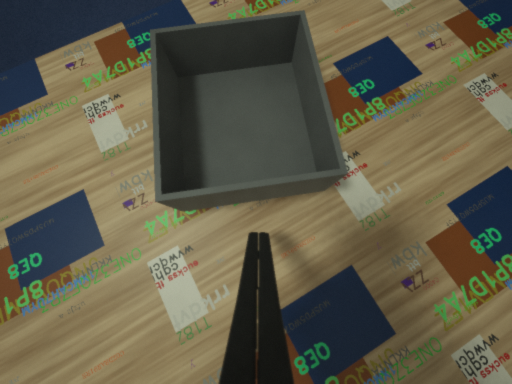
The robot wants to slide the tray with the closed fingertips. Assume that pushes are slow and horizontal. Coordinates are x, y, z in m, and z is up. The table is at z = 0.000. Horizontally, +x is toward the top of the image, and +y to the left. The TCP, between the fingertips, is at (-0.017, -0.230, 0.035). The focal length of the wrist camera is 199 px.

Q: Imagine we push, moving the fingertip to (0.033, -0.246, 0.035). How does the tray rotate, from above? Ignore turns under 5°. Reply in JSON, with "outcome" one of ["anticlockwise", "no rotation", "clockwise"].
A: {"outcome": "anticlockwise"}
